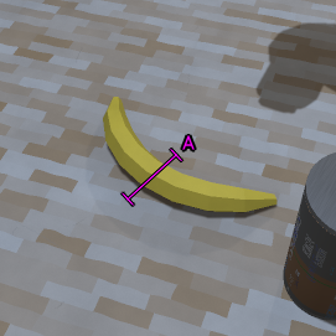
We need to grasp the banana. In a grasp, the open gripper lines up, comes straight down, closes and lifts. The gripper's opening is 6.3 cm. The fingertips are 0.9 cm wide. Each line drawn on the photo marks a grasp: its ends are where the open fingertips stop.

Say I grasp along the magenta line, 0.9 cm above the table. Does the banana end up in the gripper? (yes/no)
yes
